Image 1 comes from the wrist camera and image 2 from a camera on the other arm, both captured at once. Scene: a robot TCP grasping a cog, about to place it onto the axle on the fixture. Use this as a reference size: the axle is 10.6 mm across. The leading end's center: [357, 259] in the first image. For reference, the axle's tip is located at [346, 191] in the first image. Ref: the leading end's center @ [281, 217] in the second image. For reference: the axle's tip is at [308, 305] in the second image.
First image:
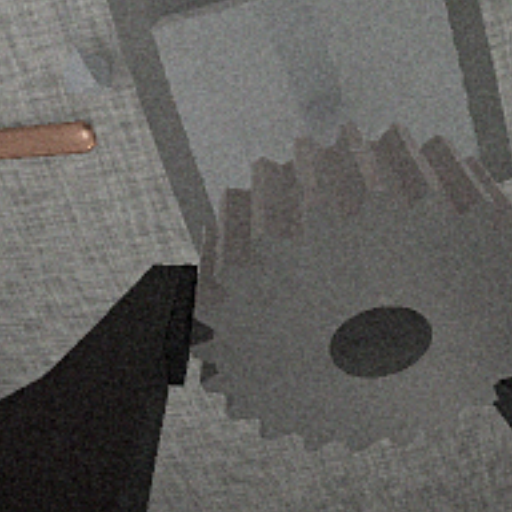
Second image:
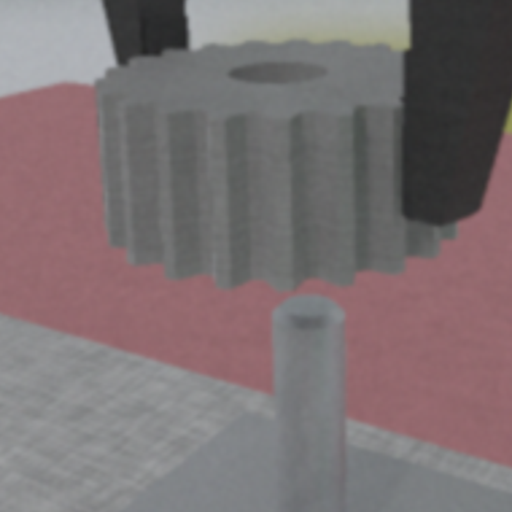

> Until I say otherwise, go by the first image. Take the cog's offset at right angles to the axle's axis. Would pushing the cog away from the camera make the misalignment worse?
Yes
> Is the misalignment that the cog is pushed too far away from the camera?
Yes
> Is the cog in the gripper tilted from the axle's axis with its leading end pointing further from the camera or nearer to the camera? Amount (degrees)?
Nearer, 2 deg
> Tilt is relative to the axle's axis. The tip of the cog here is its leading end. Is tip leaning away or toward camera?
toward
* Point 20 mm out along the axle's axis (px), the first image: [362, 250]
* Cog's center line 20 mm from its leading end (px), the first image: [380, 341]
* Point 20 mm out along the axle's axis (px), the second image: [306, 172]
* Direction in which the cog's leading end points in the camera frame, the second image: [0.03, 0.97, 0.24]
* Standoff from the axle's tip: 14.6 mm
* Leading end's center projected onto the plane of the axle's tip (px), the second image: [283, 316]
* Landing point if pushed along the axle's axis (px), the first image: [346, 216]
